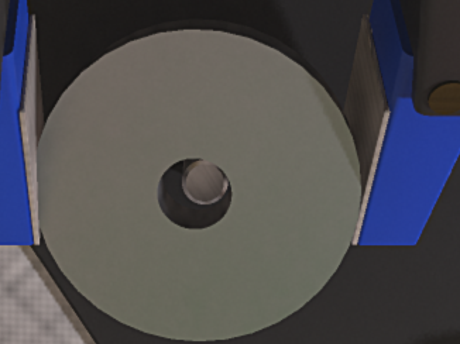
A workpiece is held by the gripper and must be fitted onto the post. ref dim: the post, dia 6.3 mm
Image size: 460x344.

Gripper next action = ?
Tilt the workpiece's rear end 3° to the right and 7° toward the top of the picture, pivoting on its leading end. Move the workpiece 1.5 mm toward the bottom of the picture. Then slide it straight on.
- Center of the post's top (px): [204, 182]
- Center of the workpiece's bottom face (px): [197, 175]
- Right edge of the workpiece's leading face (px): [355, 180]
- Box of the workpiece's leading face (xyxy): [45, 19, 354, 315]
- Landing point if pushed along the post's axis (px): [197, 171]
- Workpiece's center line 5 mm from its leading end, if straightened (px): [197, 182]
